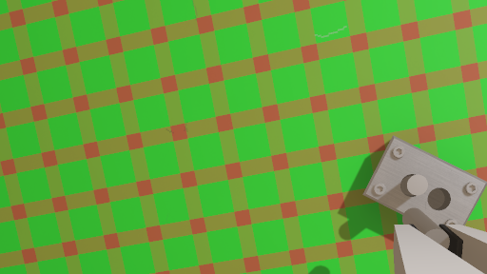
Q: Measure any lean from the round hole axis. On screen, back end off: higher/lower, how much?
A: Lower, 9°
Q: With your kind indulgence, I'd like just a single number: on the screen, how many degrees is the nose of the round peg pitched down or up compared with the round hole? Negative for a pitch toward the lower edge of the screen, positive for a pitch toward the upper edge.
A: +9°
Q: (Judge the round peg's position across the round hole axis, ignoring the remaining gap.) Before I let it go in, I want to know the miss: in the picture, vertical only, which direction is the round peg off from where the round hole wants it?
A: Down
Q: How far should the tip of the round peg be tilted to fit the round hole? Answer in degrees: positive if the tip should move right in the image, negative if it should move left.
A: +5°
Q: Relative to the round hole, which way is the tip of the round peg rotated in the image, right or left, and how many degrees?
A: Left, 5 degrees
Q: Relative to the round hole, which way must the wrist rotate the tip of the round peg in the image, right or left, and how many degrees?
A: Right, 5 degrees
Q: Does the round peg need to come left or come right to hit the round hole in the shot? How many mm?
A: Right, 14 mm
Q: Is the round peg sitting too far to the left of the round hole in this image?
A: Yes
